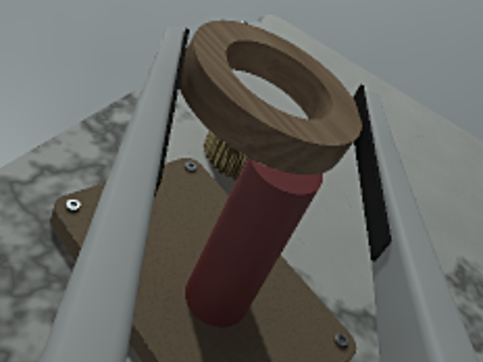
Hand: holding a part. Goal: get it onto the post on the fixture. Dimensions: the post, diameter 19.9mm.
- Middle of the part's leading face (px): (261, 107)
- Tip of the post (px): (287, 165)
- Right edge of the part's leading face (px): (339, 157)
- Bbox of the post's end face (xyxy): [250, 138, 322, 194]
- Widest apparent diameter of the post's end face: 78 px
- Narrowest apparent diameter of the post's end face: 47 px
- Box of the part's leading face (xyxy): [175, 49, 340, 175]
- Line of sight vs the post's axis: 53°
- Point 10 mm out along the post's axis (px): (302, 136)
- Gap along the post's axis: 27.7 mm
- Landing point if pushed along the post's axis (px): (217, 201)
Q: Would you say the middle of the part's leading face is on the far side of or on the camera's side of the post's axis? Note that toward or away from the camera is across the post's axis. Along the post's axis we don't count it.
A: Camera's side
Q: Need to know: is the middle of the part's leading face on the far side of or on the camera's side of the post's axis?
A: Camera's side
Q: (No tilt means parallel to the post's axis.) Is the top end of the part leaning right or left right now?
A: Right
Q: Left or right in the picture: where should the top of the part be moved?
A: Left
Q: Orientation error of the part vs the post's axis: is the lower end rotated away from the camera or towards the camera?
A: Towards
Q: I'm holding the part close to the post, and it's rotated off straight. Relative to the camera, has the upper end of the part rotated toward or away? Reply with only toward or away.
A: away
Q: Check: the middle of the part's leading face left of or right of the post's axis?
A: Left
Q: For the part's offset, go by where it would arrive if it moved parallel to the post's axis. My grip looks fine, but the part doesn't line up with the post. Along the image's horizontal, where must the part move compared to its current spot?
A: To the right of it.
